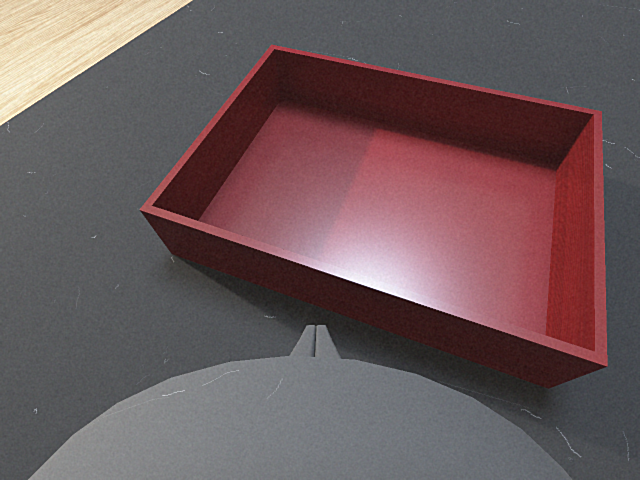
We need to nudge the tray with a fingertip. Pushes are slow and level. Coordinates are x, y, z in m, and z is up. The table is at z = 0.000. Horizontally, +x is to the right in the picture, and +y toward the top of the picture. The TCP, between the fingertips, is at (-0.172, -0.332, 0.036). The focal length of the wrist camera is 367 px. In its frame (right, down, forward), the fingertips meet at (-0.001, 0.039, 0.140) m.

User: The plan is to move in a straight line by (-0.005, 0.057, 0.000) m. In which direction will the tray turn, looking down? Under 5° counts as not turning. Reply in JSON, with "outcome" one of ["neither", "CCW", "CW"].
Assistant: {"outcome": "CW"}

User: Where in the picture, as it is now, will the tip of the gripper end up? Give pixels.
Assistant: (305, 220)

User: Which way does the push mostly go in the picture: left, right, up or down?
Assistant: up

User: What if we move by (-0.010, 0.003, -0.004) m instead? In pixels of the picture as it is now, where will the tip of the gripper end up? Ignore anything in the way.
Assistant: (292, 339)

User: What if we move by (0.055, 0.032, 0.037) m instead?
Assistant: (475, 217)

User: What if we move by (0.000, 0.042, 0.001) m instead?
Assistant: (317, 247)

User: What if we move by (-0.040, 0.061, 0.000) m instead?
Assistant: (232, 215)

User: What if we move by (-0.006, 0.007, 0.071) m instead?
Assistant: (282, 223)
